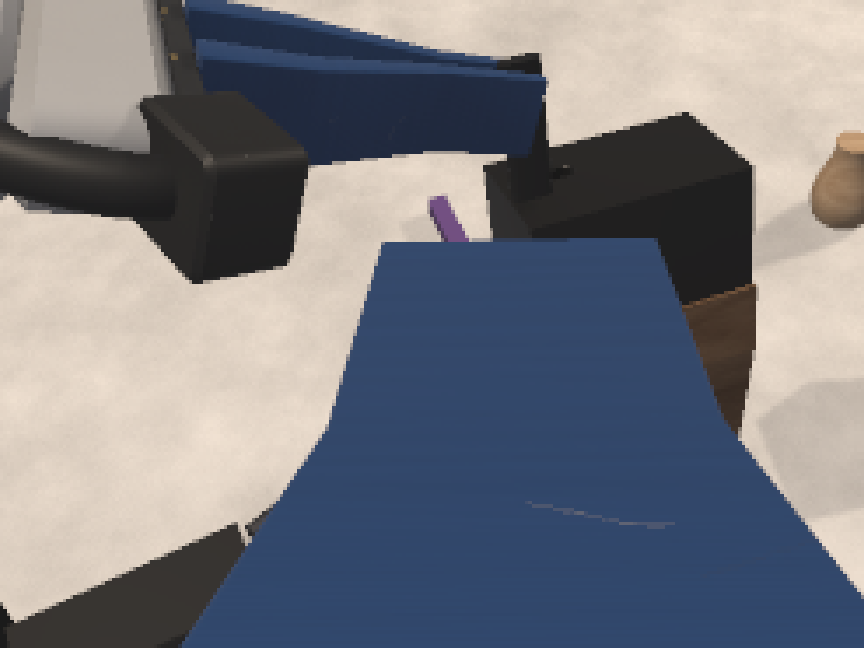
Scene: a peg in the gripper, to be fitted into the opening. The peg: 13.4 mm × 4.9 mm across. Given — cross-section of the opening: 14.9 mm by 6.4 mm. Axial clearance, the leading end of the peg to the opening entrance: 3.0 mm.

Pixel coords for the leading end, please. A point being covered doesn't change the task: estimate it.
[532, 195]

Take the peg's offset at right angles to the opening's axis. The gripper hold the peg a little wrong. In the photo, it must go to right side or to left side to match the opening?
Right side

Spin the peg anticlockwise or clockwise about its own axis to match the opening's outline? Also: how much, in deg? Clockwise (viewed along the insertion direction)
Unclear from this view: somewhere between 27 degrees clockwise and 11 degrees anticlockwise. A closer look or another angle would help.

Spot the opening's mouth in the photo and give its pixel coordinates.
[550, 173]

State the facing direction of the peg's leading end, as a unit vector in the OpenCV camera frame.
[0.09, 0.86, 0.50]

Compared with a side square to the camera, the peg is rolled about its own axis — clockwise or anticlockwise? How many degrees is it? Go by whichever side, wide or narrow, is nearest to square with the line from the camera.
Hard to tell from this view: probably between 1 degree anticlockwise and 38 degrees anticlockwise. A closer look or another angle would help.

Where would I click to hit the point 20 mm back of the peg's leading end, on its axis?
[526, 138]

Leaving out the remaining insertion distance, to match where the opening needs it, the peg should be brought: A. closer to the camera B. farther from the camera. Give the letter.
B

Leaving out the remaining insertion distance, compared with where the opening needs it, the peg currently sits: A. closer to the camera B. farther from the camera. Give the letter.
A

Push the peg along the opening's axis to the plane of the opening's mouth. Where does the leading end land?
[532, 203]
